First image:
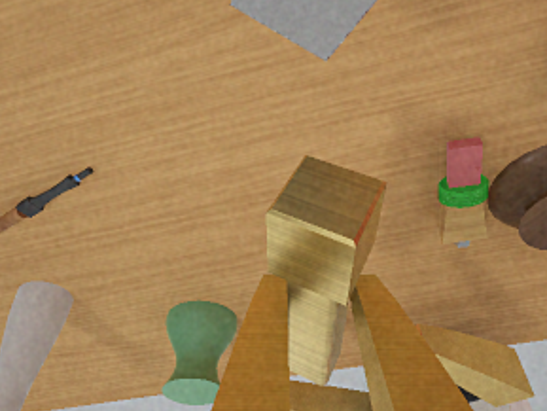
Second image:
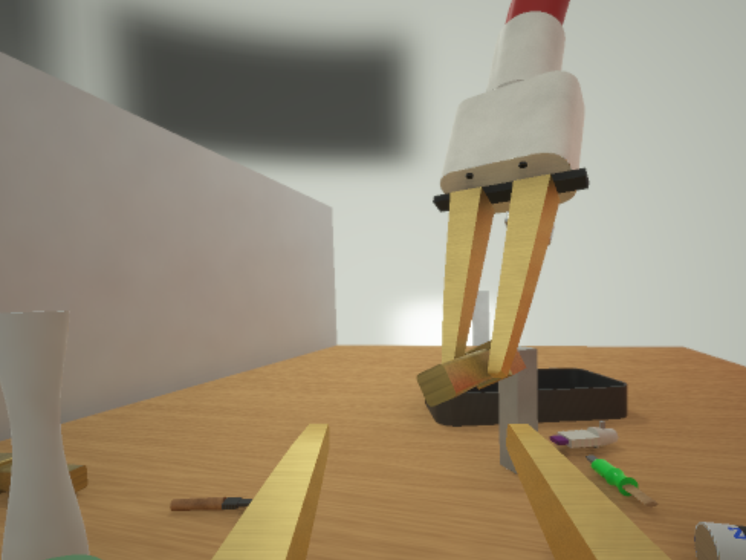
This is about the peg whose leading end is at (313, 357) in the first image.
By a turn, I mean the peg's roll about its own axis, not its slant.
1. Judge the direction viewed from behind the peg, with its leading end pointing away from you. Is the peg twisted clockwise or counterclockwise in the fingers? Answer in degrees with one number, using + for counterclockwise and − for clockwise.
-27
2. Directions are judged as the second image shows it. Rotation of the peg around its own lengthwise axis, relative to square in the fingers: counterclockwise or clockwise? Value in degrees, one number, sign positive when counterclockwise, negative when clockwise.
27
